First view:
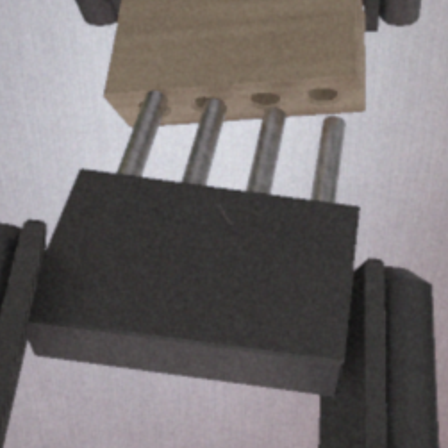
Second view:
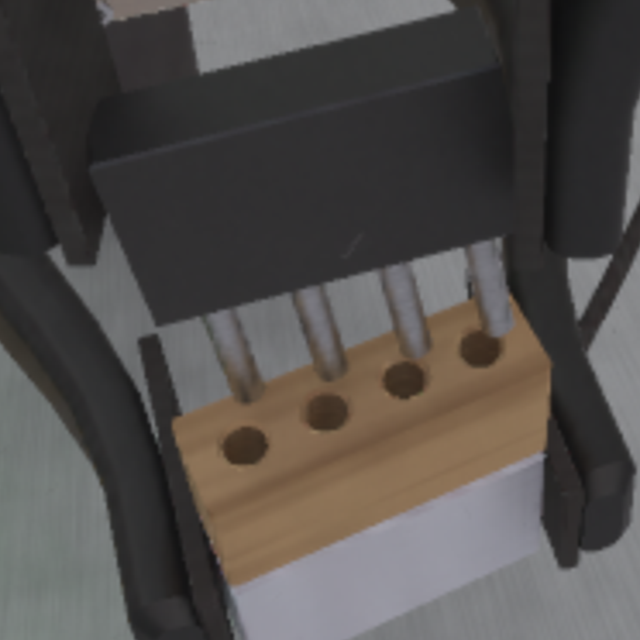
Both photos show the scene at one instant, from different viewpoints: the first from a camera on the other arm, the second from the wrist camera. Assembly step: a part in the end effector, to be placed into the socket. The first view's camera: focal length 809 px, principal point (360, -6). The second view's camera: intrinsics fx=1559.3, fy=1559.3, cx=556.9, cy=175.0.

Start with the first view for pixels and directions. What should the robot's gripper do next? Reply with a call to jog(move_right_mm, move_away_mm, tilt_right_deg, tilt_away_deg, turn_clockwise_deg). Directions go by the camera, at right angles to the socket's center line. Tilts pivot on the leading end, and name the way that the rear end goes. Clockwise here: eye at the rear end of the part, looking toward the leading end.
jog(-1.2, 2.4, 8, 11, -13)
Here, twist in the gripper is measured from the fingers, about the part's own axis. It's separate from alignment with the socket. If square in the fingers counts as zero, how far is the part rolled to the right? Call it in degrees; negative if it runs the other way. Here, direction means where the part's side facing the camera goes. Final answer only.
-13.1
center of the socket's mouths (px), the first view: (236, 103)
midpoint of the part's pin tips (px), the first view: (245, 110)
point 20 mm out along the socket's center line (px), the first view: (223, 248)
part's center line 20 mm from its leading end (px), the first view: (211, 245)
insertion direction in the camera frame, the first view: [-0.01, -0.82, 0.57]
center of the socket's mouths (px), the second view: (365, 393)
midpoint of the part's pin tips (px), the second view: (374, 357)
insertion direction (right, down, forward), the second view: [-0.04, 0.62, 0.78]
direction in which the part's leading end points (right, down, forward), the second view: [0.13, 0.74, 0.66]
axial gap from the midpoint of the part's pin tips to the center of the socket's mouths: 2.2 mm
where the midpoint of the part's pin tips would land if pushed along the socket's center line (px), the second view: (375, 370)
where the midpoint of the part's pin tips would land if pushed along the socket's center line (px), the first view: (246, 95)
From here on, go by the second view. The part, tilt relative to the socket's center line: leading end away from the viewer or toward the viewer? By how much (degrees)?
11.3° toward
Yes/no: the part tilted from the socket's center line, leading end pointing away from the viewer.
no
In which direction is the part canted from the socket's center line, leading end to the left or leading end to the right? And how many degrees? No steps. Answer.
7.8° right
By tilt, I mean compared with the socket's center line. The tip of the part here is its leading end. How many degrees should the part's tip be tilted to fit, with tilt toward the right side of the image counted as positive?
-7.8°
